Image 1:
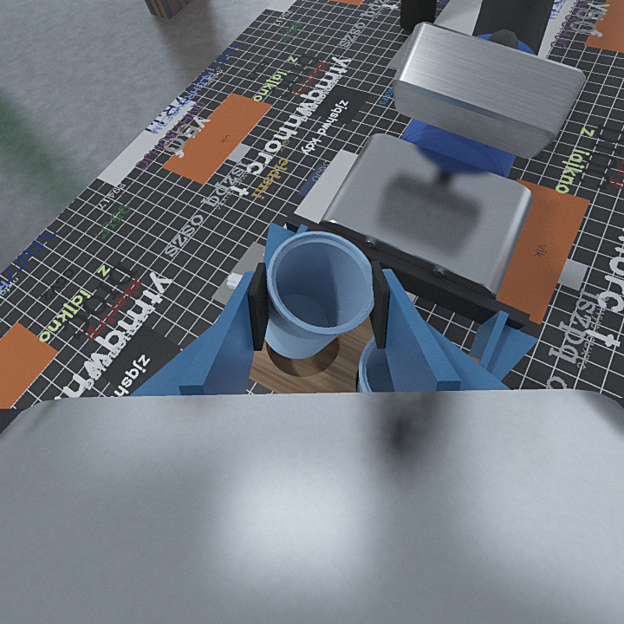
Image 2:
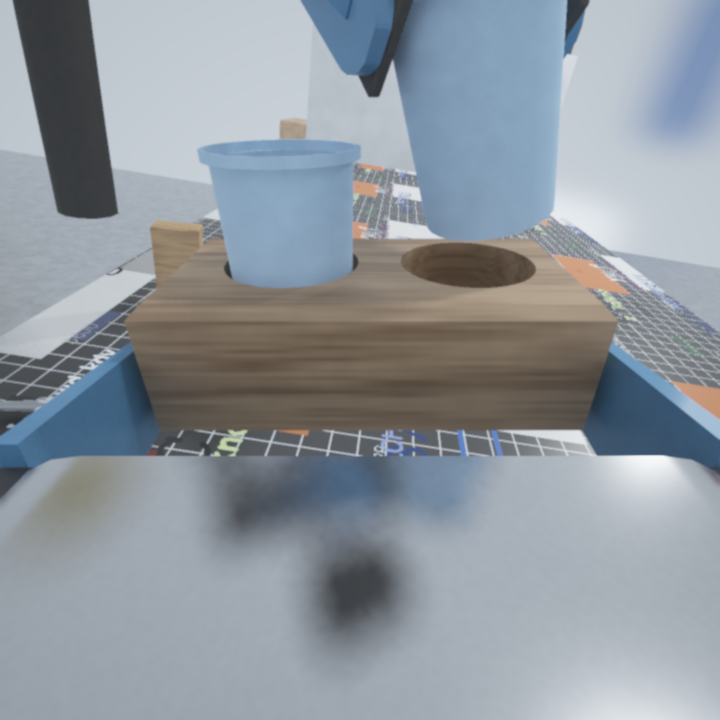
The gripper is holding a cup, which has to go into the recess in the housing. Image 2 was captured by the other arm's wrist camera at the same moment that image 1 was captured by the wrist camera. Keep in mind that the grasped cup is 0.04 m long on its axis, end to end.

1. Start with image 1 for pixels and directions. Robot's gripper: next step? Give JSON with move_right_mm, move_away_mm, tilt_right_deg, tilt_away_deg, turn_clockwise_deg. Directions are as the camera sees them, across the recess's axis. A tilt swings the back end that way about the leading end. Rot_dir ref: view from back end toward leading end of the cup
{"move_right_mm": 1.7, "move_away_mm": -2.7, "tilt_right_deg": -15, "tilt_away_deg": 3, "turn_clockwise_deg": 0}
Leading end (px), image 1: [296, 324]
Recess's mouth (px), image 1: [303, 339]
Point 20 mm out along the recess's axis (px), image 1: [300, 323]
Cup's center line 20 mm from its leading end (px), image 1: [308, 305]
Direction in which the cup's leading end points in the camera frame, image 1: [-0.26, 0.36, 0.90]
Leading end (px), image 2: [487, 212]
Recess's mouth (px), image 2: [466, 262]
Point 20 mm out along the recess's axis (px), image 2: [477, 168]
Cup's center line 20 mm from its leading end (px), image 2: [480, 108]
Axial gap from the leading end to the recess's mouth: 11.4 mm
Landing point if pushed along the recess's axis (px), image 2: [480, 264]
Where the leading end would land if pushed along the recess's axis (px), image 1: [298, 334]
